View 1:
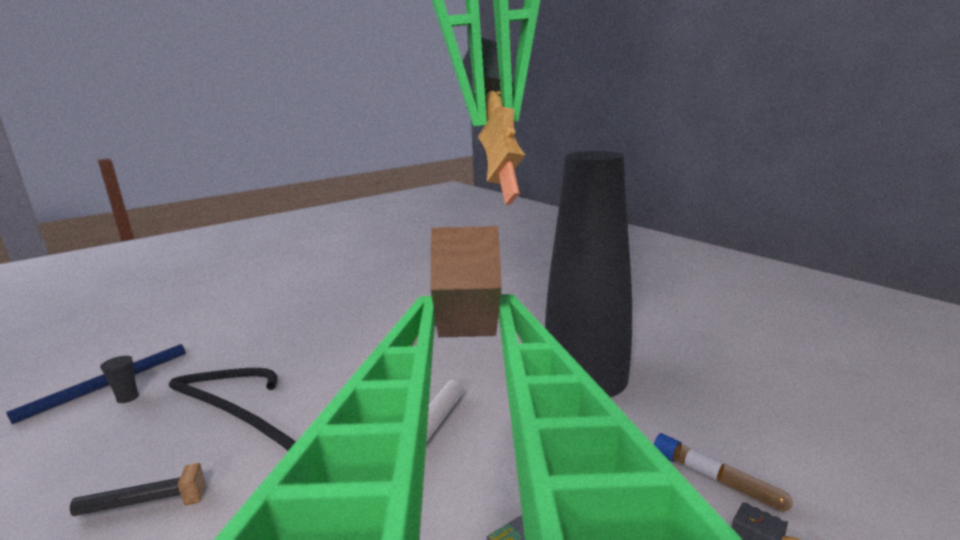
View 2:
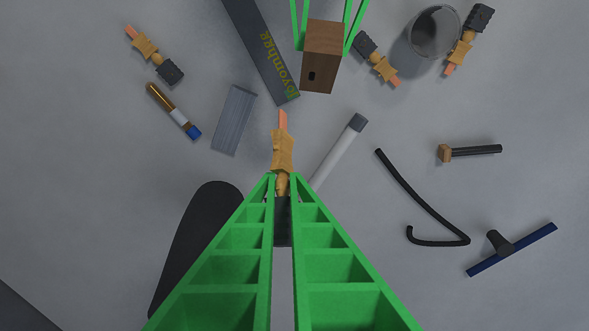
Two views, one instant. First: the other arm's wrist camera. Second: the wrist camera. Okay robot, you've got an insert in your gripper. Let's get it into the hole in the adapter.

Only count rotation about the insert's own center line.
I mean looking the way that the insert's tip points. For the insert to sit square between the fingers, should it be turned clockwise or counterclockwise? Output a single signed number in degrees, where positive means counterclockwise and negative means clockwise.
-23

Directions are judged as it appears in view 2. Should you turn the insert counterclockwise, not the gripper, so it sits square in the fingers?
No
